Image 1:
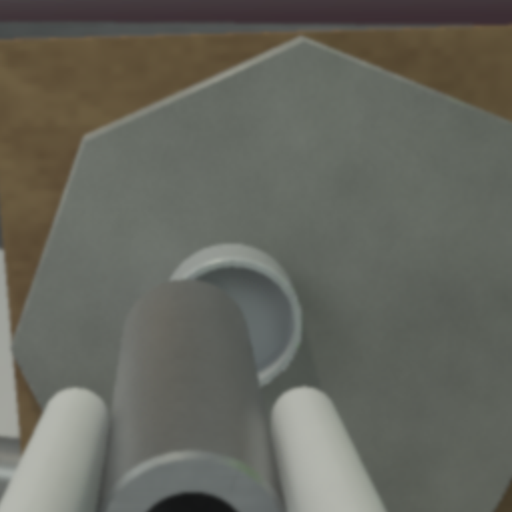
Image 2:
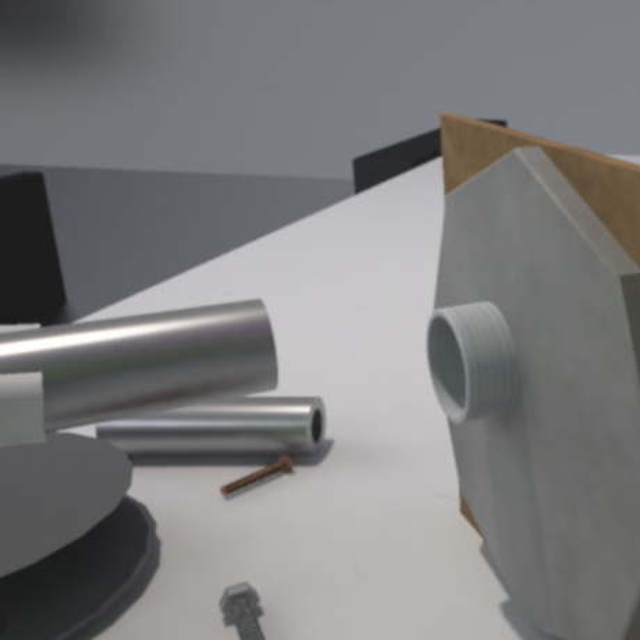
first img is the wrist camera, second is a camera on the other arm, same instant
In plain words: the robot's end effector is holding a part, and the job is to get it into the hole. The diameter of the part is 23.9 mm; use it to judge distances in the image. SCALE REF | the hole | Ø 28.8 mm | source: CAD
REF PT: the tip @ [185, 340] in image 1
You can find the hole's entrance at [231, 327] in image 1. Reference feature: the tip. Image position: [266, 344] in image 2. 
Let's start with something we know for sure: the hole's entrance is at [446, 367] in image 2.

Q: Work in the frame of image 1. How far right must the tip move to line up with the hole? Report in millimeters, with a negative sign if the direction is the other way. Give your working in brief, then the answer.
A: Tip at [185, 340], hole at [231, 327]
Gap along the axis ≈ 43.4 mm
Pushed straight in, it lands at [185, 280]
Its miss has a component of 42.9 px left
Scale that way ≈ 4.42 px/mm
Offset = 42.9 / 4.42 = 9.7 mm
=> 9.7
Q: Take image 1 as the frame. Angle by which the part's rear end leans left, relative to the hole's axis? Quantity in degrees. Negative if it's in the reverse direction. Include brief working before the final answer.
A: Tip at [185, 340]
50 mm back along its center line: [189, 444]
If it were straight, that would be at [186, 446]
The difference has a component of 2.4 px right
At about 6.83 px/mm, that's 2.4 / 6.83 = 0.4 mm
Its rear end leans asin(0.4 / 50) = 0° that way
=> 0
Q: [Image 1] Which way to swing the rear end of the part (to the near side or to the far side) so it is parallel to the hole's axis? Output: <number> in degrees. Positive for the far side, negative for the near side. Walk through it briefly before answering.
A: If it were straight, the part would be seen about 18° from end-on
It's seen about 18° from end-on
Its rear end leans 18 - 18 = 0°
=> 0
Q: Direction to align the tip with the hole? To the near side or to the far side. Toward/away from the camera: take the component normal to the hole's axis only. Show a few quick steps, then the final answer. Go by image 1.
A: Image 1: tip at [185, 340], hole at [231, 327]
Image 2: tip at [266, 344], hole at [446, 367]
Let g be the gap along the axis, d the offset away from image 1's camera, and s the offset to the right in image 1
s ≈ -9.7 mm
In image 1 it looks 1.2 mm out along the axis: 0.3 g + 0.95 d + 0.06 s = 1.2
In image 2 it looks 42.8 mm out along the axis: 0.95 g + 0.1 d - 0.3 s = 42.8
Solving: g = 43.2 mm, d = -11.8 mm
=> Far side
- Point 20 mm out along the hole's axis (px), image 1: [235, 356]
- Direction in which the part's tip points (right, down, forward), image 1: [0.00, -0.36, 0.93]
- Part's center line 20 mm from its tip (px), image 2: [179, 358]
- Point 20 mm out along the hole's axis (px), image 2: [373, 381]
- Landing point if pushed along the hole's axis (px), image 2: [430, 317]
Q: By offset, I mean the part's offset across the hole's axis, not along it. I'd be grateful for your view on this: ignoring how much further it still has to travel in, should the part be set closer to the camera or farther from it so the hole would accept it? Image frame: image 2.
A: closer
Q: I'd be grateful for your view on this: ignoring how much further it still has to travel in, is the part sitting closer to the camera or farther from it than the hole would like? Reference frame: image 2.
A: farther
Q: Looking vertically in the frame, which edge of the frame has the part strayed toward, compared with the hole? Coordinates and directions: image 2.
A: The top edge
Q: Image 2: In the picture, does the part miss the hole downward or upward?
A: It misses upward in the picture.
